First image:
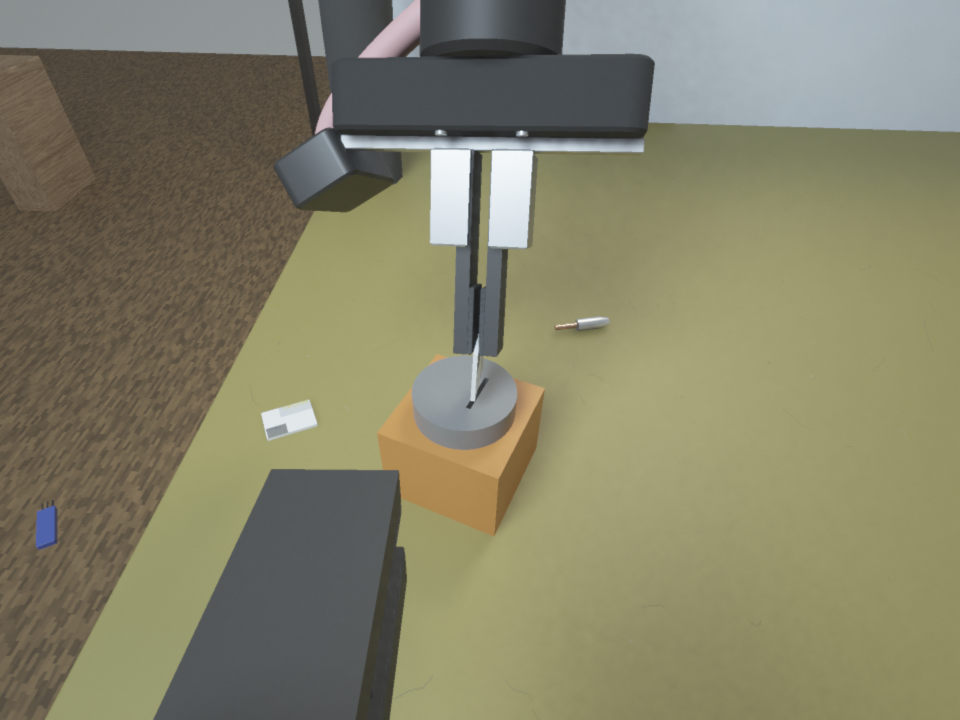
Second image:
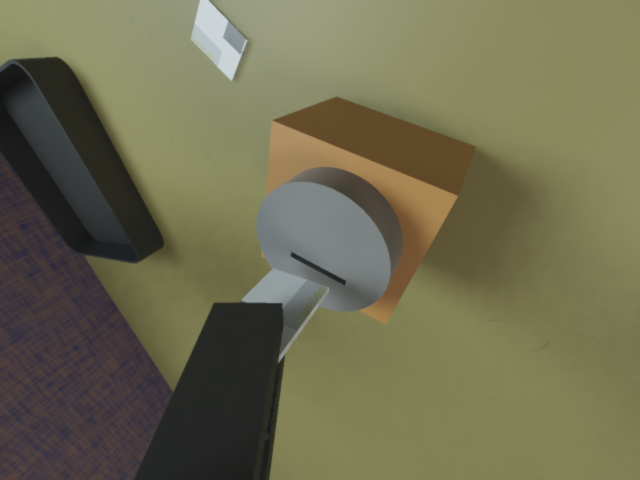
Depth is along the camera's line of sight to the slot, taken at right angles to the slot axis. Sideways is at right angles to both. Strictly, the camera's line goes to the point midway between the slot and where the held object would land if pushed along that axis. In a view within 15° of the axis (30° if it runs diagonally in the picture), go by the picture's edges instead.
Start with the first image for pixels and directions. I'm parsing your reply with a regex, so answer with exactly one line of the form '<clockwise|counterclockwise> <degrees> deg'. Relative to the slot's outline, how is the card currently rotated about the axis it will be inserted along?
counterclockwise 14 deg

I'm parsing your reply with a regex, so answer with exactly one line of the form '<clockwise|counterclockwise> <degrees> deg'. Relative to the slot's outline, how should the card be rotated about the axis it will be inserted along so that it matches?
clockwise 14 deg

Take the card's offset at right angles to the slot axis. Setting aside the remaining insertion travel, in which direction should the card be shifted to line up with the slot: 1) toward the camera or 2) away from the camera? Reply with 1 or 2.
2
